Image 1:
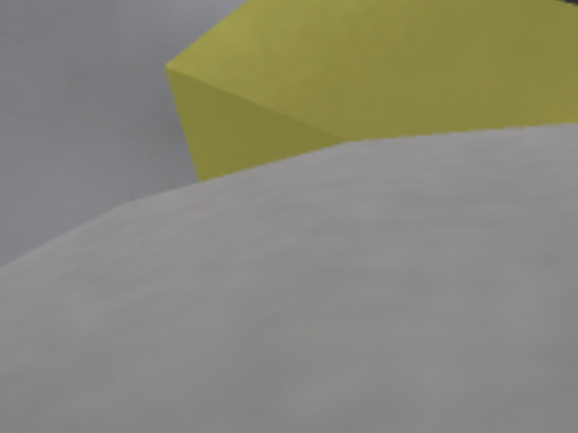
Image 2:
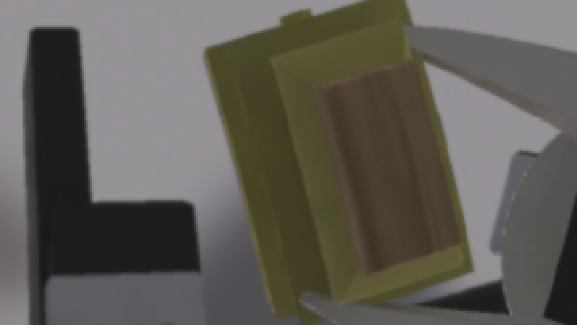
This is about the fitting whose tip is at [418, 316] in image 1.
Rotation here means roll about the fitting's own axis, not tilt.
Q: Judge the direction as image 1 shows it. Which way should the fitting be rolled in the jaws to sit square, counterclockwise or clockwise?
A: Counterclockwise
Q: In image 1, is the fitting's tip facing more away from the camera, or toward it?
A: Away
